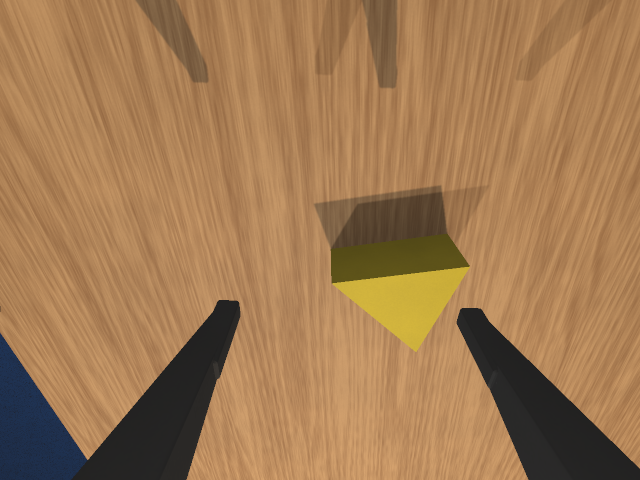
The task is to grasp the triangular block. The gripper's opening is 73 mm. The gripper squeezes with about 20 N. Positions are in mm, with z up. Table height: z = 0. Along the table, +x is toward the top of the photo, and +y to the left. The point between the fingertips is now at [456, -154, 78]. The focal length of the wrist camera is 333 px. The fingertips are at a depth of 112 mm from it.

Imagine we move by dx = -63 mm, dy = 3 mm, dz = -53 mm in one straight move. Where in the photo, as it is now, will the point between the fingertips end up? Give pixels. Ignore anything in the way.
[332, 335]

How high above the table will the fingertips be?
25 mm

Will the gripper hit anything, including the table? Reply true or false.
true
